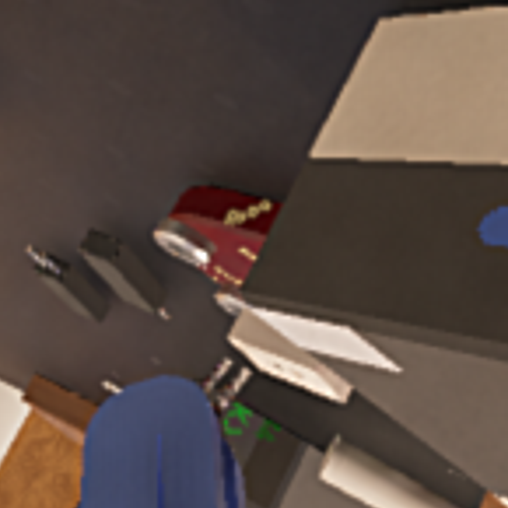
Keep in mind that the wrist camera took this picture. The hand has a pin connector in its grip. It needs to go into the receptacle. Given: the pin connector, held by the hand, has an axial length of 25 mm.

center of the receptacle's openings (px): (286, 369)
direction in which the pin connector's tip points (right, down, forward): [0.61, -0.57, 0.54]
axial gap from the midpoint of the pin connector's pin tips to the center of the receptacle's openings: 2 mm
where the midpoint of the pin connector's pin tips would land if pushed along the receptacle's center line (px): (243, 352)
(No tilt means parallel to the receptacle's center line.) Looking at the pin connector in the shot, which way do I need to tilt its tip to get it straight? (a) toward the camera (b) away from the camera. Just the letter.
a
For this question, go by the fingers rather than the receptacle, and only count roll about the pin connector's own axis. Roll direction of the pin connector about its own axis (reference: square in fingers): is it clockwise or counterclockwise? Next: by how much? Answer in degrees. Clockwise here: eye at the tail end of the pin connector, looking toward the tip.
Unclear from this view: somewhere between 41 degrees clockwise and 7 degrees counterclockwise. I'd look again from closer, or from another side.
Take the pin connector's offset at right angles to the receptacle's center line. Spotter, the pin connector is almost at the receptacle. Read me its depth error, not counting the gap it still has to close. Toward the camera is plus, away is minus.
-3 mm
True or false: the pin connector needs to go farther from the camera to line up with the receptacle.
False
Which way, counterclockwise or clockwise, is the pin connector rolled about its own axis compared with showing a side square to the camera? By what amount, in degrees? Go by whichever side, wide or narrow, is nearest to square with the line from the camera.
Unclear from this view: somewhere between 5 degrees counterclockwise and 52 degrees counterclockwise. I'd look again from closer, or from another side.
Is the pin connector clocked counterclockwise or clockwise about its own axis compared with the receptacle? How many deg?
Can't tell exactly from this view: probably between 17 degrees clockwise and 30 degrees counterclockwise. I'd look again from closer, or from another side.
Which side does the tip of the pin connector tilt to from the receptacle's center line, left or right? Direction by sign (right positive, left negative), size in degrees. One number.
10
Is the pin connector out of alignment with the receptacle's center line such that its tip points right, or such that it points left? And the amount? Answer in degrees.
10 degrees right
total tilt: 20 degrees
